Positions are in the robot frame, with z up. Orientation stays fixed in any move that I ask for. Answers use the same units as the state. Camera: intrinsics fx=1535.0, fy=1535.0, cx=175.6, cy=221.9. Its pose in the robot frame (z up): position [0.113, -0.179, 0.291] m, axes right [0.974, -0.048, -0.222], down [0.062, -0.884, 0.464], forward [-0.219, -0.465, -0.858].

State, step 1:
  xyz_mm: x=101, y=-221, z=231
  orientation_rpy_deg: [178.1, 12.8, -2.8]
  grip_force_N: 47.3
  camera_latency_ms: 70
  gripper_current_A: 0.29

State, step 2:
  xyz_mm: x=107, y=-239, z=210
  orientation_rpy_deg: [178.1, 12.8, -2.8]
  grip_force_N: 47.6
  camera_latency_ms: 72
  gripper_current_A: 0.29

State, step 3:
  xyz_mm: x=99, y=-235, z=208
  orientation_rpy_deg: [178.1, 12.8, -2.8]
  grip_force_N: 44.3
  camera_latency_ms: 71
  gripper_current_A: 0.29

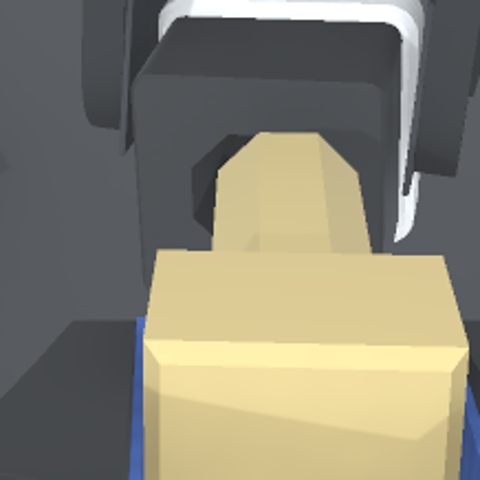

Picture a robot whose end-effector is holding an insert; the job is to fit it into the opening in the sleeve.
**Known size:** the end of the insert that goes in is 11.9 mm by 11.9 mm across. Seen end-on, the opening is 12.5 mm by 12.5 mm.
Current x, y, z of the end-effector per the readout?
x=99, y=-235, z=208
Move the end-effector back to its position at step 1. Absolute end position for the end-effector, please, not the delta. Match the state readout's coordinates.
x=101, y=-221, z=231
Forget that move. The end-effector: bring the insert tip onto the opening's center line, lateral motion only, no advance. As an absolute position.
x=95, y=-240, z=208
